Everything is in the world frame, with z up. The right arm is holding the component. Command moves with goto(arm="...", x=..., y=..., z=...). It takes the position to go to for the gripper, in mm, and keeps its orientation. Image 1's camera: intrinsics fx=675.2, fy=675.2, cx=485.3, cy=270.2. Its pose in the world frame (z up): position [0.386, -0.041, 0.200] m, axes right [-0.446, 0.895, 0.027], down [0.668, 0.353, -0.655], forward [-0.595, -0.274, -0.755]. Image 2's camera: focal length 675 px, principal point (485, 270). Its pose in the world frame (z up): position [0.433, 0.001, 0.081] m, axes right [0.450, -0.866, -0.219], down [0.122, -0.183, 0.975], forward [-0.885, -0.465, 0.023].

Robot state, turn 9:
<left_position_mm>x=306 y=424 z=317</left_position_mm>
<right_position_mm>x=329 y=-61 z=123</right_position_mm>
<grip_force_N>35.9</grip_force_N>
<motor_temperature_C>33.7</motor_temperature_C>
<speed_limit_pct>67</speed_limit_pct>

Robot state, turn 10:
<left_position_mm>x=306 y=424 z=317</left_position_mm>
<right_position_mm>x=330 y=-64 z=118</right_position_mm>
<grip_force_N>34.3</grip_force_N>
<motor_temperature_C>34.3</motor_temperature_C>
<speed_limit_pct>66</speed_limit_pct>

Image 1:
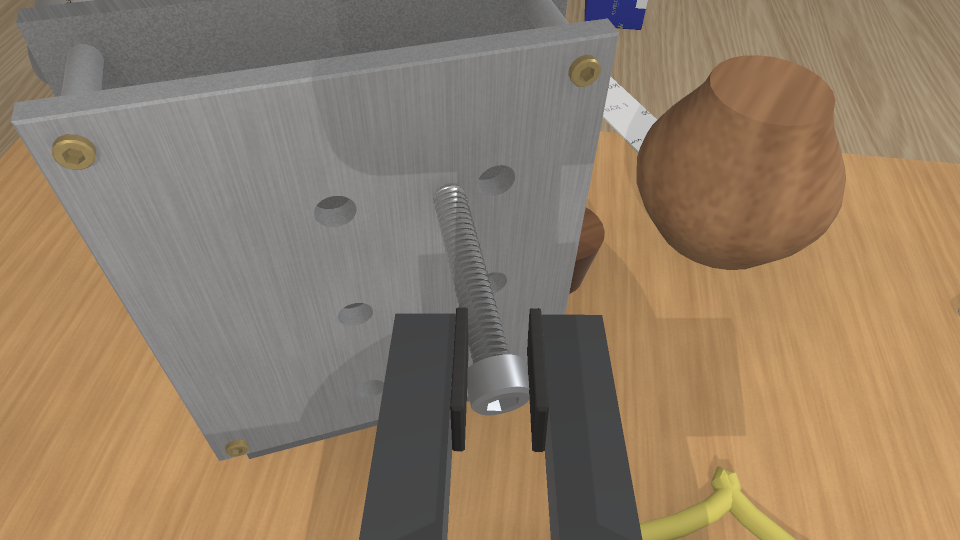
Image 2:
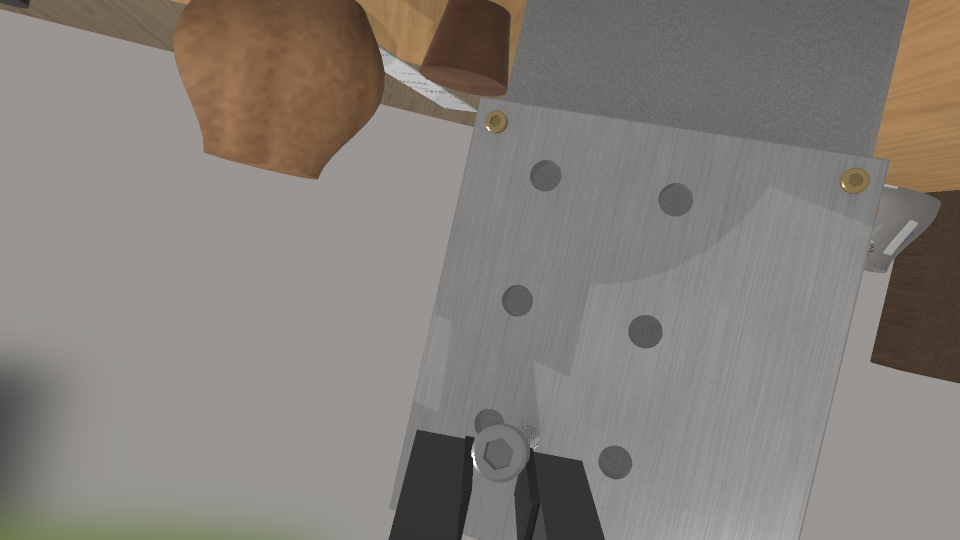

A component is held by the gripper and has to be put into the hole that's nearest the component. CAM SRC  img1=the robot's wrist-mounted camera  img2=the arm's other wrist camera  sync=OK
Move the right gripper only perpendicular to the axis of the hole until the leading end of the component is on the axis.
goto(arm="right", x=324, y=-57, z=118)
